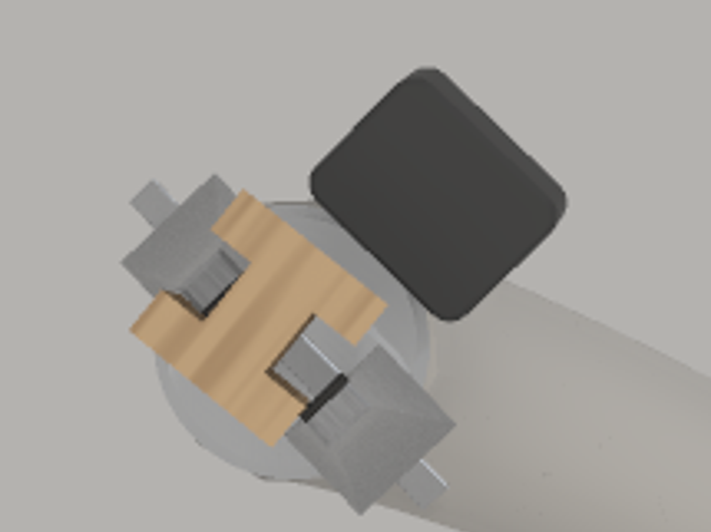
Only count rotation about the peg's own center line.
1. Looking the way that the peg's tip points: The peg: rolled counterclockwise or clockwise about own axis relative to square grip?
clockwise

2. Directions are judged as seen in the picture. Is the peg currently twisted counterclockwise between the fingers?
yes

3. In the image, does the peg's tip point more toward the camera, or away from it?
toward

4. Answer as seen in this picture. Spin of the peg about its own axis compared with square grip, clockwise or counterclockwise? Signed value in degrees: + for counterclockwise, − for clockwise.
7
